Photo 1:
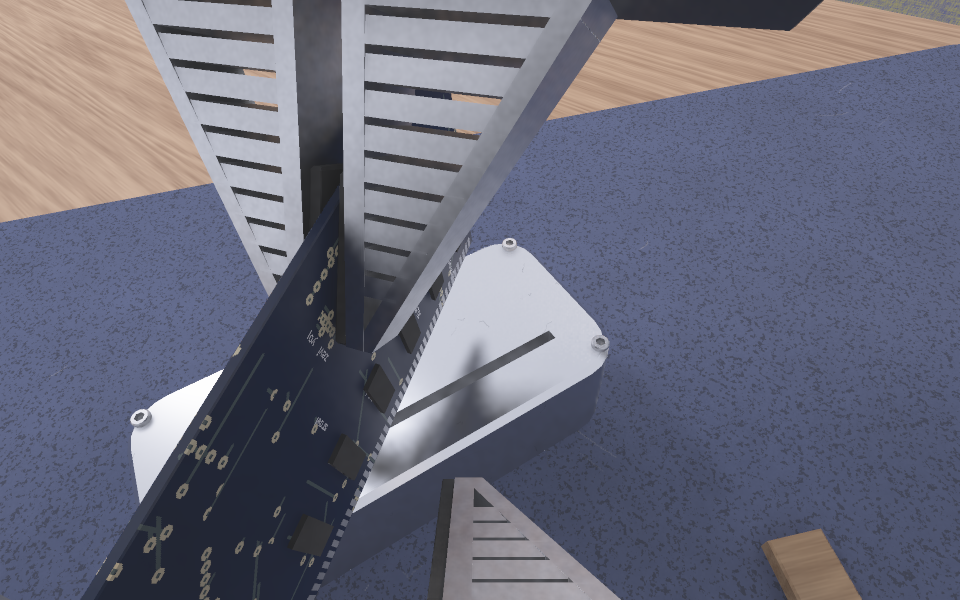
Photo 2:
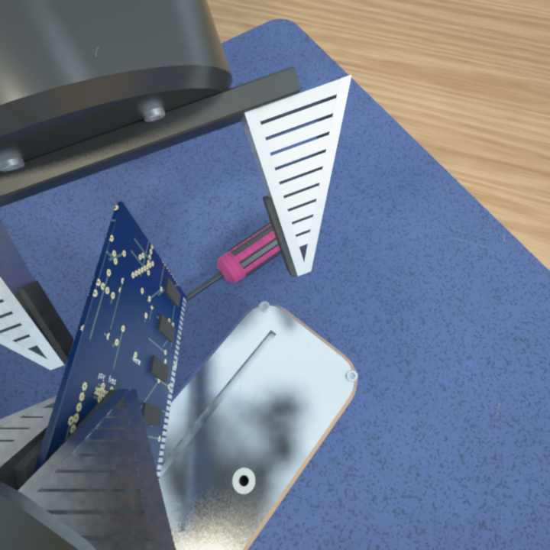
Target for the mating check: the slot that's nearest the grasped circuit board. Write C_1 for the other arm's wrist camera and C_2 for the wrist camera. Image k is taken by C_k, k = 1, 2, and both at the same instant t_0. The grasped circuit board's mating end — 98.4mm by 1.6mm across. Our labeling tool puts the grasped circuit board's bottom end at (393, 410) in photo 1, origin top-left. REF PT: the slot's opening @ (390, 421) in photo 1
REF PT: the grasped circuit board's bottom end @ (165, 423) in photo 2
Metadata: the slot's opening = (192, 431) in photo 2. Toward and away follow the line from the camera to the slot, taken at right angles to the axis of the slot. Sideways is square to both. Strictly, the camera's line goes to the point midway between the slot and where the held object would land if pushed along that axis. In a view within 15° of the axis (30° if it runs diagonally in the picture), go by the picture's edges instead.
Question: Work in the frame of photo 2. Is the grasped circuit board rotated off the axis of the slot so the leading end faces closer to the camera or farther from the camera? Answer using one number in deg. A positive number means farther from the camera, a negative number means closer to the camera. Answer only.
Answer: -1
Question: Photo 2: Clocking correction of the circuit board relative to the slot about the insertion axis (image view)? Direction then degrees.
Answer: CW 39 deg
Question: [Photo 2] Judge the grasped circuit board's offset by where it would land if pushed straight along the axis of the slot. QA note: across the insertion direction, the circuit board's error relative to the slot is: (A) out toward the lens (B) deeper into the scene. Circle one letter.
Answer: B
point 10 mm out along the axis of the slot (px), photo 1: (382, 402)
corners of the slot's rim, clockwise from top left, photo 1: (195, 520), (545, 332), (551, 339), (198, 532)
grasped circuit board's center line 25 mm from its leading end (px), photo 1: (365, 367)
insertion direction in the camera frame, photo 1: [0.06, 0.63, 0.77]
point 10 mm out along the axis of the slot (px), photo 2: (185, 433)
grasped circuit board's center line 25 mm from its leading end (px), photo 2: (135, 414)
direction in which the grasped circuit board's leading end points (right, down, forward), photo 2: [0.07, 0.49, 0.87]
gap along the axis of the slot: 15.5 mm
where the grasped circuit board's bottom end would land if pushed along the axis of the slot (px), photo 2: (178, 421)
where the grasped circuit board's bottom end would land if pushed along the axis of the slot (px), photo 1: (405, 440)
